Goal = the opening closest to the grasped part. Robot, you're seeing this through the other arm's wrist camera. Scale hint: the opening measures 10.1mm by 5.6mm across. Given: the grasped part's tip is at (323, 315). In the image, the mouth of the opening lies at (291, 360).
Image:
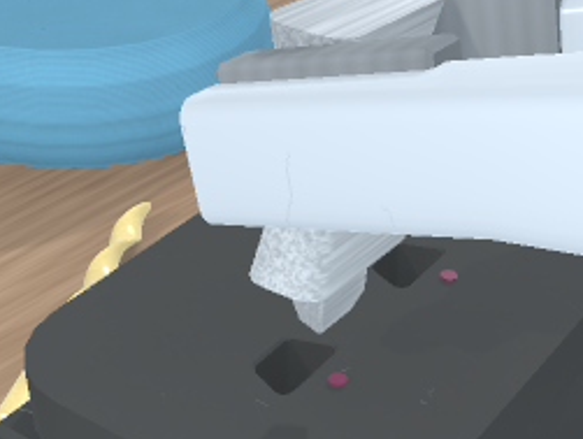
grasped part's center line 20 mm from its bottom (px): (346, 130)
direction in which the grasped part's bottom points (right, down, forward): [-0.08, 0.79, 0.61]
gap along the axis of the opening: 6.9 mm
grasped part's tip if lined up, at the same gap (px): (292, 308)
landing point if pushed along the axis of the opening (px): (320, 366)
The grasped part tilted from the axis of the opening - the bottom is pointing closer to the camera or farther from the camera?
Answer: closer
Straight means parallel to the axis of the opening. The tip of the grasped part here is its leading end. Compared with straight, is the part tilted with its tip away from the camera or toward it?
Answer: It's tilted with its tip toward the camera.
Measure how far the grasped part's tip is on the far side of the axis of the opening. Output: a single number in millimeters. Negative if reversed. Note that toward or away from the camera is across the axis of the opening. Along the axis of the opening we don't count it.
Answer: -0.9
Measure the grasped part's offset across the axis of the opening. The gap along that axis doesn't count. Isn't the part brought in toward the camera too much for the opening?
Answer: Yes
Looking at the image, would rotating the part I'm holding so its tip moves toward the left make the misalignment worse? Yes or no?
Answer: Yes
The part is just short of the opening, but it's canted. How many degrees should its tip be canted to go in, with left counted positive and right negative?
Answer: -4°
